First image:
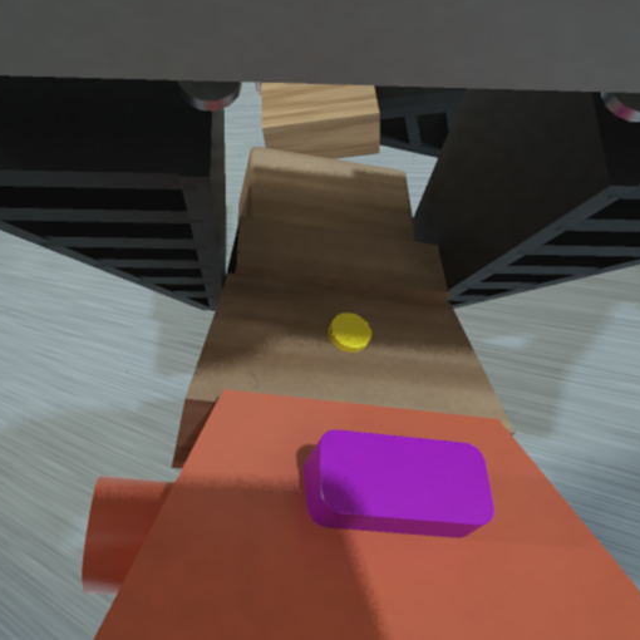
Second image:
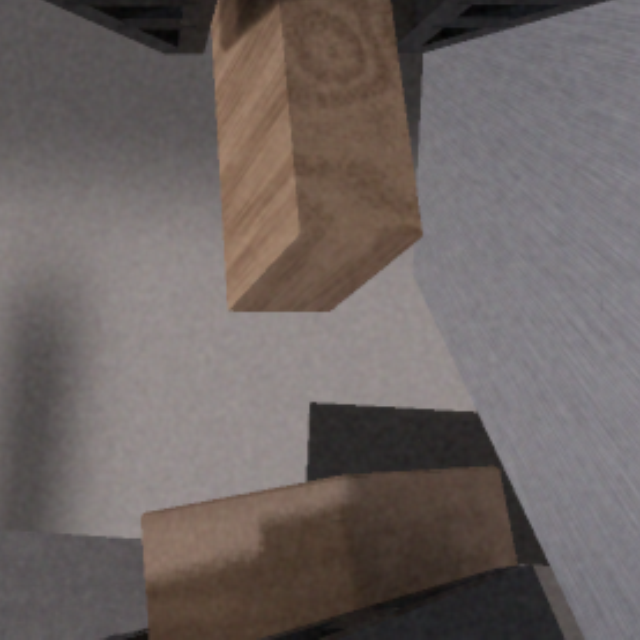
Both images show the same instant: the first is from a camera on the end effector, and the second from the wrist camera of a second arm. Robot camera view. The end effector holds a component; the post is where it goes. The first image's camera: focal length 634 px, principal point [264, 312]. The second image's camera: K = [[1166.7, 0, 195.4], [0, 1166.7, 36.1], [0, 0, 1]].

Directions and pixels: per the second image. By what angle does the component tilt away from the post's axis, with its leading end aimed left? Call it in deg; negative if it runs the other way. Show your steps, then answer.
Leading end at [306, 491]
10 mm back along its center line: [324, 630]
If it were straight, that would be at [318, 630]
The difference has a component of 6.0 px right
At about 13.09 px/mm, that's 6.0 / 13.09 = 0.5 mm
Its back end leans asin(0.5 / 10) = 3° that way, so its leading end points left
So: 3
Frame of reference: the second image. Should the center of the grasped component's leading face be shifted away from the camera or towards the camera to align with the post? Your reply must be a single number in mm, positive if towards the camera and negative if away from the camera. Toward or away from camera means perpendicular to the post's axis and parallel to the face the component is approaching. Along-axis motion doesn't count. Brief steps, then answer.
The second image: leading end at [306, 491], post at [316, 277]
The first image: leading end at [319, 188], post at [321, 140]
Let g be the gap along the axis, d the offset away from the second image's camera, and s the offset to the right in the second image
s ≈ -2.4 mm
In the second image it looks 16.7 mm out along the axis: 0.97 g + 0.26 d = 16.7
In the first image it looks -1.2 mm across the axis (right is positive): -0.95 d + 0.31 s = -1.2
Solving: g = 17.1 mm, d = 0.5 mm
So: 0.5
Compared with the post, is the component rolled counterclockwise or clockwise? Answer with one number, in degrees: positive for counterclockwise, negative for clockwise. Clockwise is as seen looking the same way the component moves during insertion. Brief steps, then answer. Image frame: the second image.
Across its leading end, its midline runs from [227, 496] to [379, 486]
Matched to the post, that would run from [214, 499] to [395, 483]
So it's rolled about 20° clockwise
So: -20
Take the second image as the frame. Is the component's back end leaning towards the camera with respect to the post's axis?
no
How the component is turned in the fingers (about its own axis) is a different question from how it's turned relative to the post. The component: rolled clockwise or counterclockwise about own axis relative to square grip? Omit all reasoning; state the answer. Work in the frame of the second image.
clockwise
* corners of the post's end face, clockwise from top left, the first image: [261, 127], [379, 112], [379, 153], [268, 167]
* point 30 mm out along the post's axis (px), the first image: [331, 243]
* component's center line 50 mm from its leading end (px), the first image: [330, 432]
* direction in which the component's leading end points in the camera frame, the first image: [0.02, -0.82, 0.57]
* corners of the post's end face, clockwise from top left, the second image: [299, 233], [423, 236], [329, 312], [227, 311]
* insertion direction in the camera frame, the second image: [-0.04, -0.89, 0.45]
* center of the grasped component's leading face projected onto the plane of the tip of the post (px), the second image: [289, 280]
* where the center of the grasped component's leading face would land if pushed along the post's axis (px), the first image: [315, 133]
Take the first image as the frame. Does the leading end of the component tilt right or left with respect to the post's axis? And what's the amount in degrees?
right, 2°
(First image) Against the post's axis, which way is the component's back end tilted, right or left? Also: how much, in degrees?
left, 2°
